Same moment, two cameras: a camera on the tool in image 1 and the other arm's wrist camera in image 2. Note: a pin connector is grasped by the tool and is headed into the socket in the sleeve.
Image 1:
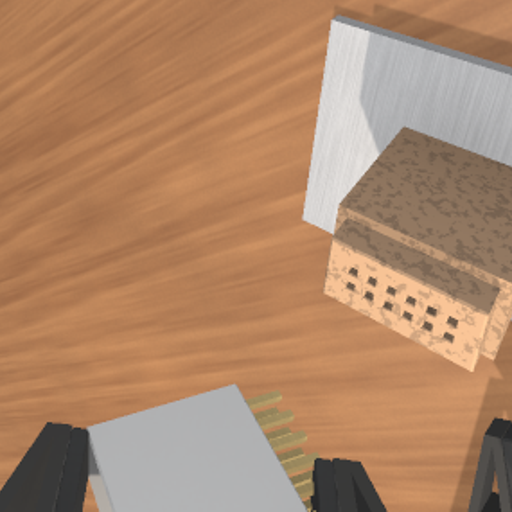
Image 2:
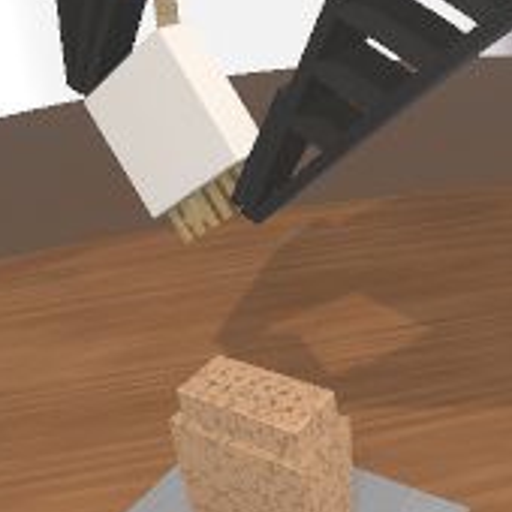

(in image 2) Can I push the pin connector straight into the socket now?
No. Tilt the pin connector's tail end 23° to the right and 22° toward the viewer, pivoting on its leading end. Shift the pin connector 1 mm away from the viewer. Then slide it straight in.
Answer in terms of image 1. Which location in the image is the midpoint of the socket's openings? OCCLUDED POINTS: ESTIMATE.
(398, 303)
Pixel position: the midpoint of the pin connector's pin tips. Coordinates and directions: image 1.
(310, 455)
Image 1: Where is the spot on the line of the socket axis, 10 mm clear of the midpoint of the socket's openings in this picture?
(376, 339)
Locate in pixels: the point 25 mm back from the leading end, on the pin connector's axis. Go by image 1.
(146, 510)
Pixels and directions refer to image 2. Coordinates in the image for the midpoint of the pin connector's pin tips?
(228, 217)
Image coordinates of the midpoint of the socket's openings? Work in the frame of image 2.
(253, 389)
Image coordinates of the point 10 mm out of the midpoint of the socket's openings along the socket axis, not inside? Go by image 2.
(247, 345)
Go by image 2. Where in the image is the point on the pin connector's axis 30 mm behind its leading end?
(135, 62)
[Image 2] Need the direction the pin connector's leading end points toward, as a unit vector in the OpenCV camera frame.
[0.50, 0.83, 0.26]
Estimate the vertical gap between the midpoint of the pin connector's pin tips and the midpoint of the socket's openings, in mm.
35 mm
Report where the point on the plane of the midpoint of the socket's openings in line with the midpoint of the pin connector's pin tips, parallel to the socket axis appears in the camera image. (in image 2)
(252, 391)
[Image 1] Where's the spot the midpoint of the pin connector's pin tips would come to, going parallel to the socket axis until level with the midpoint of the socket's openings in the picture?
(398, 307)
